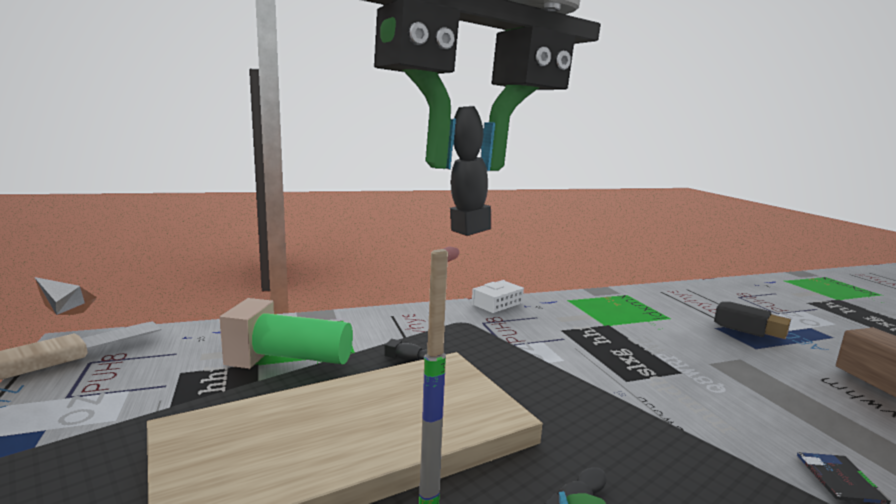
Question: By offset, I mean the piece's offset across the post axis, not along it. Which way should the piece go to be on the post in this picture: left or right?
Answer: left

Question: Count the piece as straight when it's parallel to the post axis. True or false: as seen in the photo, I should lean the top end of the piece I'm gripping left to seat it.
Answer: False

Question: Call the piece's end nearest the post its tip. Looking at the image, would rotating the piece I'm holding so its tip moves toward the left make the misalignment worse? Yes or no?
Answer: No

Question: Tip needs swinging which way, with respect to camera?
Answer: Toward the camera.

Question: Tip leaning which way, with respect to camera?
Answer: Away from the camera.
